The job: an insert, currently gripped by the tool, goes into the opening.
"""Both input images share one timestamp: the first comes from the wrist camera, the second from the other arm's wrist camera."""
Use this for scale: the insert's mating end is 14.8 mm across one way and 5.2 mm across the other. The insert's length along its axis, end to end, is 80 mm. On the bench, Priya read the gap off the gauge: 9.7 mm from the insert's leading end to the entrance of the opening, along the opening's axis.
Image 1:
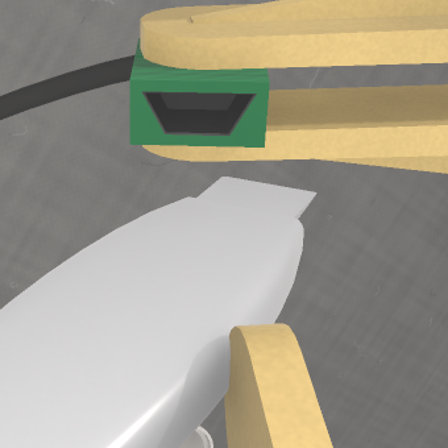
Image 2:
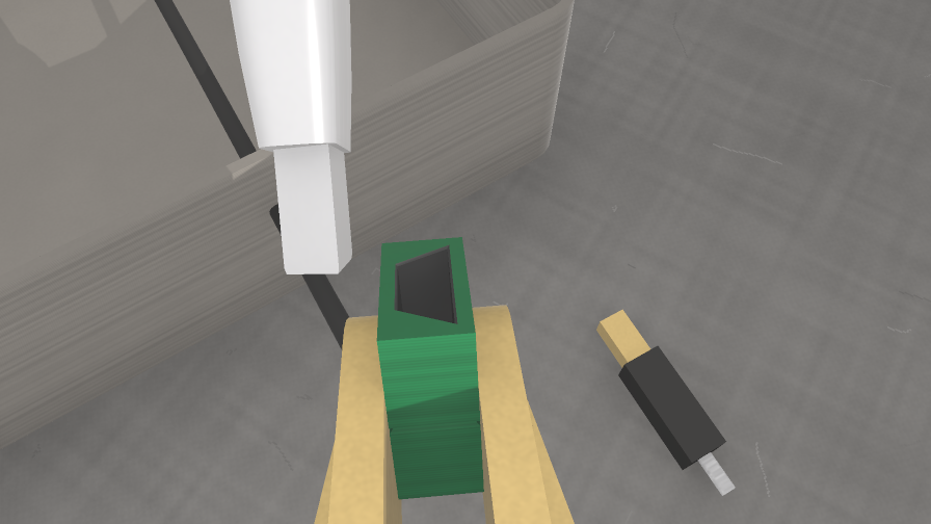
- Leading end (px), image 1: (269, 199)
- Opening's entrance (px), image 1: (198, 114)
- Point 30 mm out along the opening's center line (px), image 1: (197, 193)
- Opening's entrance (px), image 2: (423, 283)
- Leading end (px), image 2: (319, 267)
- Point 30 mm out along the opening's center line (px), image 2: (399, 21)
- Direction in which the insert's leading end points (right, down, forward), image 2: [0.07, 0.99, 0.10]
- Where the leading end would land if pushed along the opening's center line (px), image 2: (333, 346)
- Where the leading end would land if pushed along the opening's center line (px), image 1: (265, 174)

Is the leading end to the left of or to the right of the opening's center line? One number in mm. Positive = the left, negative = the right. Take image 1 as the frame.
-9.6

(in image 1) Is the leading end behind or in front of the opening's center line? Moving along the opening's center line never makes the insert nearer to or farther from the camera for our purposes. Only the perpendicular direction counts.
Behind

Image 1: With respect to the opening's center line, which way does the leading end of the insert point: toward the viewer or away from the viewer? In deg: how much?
Away, 4 deg

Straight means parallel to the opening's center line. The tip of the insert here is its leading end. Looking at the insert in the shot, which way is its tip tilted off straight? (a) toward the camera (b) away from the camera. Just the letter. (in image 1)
b

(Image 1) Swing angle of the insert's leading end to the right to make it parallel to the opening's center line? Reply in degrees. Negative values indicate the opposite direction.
-25

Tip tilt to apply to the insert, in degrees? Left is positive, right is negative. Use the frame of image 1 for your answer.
+25°

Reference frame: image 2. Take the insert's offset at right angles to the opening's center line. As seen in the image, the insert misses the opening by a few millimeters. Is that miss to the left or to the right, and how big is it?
To the left, 10.7 mm

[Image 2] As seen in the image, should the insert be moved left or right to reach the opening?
Right
